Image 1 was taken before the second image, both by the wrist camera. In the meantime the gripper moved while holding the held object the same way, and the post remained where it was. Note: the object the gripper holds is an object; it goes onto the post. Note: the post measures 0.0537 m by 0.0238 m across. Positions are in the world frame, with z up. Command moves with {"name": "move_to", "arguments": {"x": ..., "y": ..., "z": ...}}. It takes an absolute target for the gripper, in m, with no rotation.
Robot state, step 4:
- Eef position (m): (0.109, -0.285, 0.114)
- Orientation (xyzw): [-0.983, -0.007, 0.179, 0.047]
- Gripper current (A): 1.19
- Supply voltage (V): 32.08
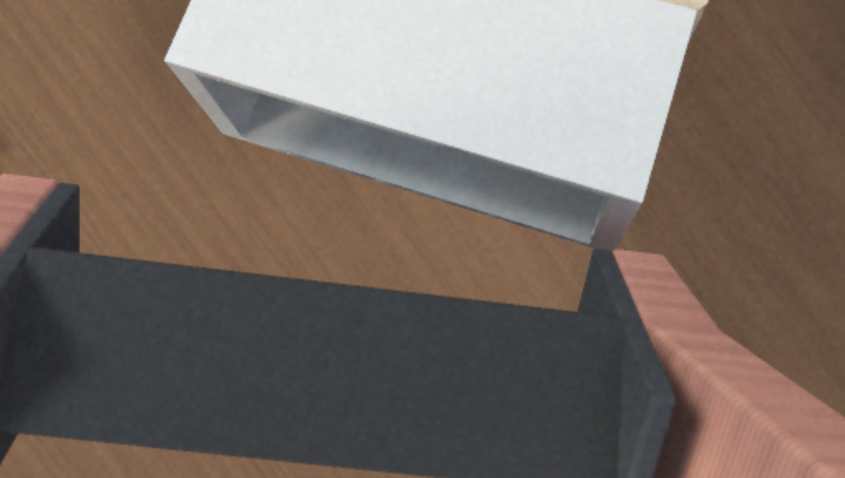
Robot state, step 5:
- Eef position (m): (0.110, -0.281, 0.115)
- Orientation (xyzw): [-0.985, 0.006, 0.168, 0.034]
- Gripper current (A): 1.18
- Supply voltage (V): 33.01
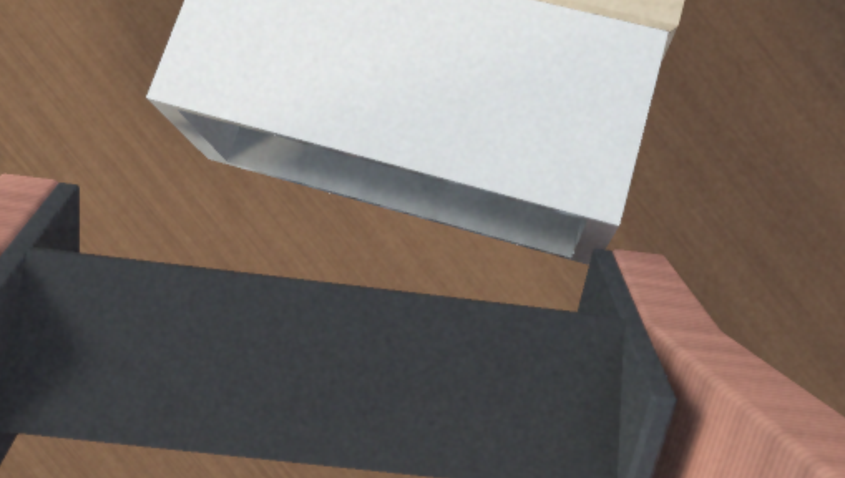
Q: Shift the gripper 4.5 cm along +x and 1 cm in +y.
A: {"name": "move_to", "arguments": {"x": 0.155, "y": -0.271, "z": 0.115}}
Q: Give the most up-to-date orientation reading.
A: [-0.985, 0.006, 0.168, 0.034]
